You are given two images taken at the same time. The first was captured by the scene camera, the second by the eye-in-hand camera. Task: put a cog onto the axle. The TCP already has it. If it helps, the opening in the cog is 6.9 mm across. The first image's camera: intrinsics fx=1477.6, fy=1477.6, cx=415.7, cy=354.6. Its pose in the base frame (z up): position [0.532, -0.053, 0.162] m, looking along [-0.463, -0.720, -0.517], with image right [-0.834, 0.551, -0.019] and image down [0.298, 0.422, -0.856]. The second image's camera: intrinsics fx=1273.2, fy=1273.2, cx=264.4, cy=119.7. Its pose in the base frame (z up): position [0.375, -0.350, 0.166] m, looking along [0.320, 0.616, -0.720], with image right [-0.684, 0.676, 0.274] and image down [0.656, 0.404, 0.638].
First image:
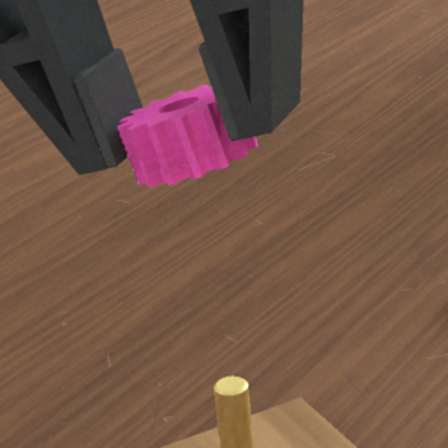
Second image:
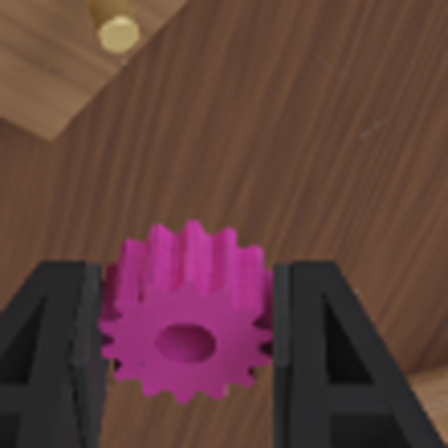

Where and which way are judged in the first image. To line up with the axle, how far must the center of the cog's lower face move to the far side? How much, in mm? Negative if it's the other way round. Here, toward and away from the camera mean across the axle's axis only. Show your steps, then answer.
The first image: leading end at (198, 161), axle at (230, 383)
The second image: leading end at (190, 283), axle at (119, 37)
Let g be the gap along the axis, d the offset away from the first image's camera, and s the offset to the right in the first image
s ≈ -1.7 mm
In the first image it looks 35.8 mm out along the axis: 0.85 g + 0.53 d = 35.8
In the second image it looks 30.3 mm out along the axis: 0.62 g - 0.77 d - 0.15 s = 30.3
Solving: g = 44.2 mm, d = -3.4 mm
Answer: 3.4
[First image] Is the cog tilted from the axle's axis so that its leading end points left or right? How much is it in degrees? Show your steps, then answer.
Leading end at (198, 161)
10 mm back along its center line: (176, 102)
If it were straight, that would be at (191, 102)
The difference has a component of 15.0 px left
At about 6.45 px/mm, that's 15.0 / 6.45 = 2.3 mm
Its rear end leans asin(2.3 / 10) = 13° that way, so its leading end points right
Answer: right, 13°
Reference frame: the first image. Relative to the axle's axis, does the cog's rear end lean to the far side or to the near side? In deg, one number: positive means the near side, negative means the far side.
-9
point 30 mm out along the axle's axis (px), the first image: (215, 231)
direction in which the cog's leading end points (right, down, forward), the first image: [0.27, 0.88, 0.39]
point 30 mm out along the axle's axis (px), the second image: (165, 179)
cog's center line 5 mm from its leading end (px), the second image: (188, 314)
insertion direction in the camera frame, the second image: [-0.27, -0.64, 0.72]
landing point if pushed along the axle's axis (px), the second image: (118, 59)
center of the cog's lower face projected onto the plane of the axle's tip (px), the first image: (222, 395)
